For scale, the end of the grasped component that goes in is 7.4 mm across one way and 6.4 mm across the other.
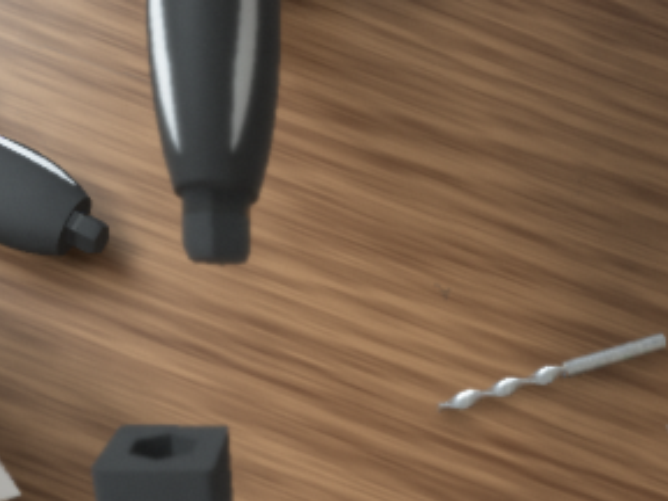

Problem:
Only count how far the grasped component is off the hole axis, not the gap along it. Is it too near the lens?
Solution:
Yes
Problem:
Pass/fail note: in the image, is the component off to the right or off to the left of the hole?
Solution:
Off to the right
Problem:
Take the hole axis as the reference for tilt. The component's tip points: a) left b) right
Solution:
a
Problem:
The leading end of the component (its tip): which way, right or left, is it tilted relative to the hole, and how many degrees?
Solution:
Left, 4°
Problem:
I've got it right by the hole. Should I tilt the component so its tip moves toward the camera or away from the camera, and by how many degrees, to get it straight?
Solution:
Tip away from the camera, 17°
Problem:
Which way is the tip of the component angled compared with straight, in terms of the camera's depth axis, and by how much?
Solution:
Toward the camera, 17°
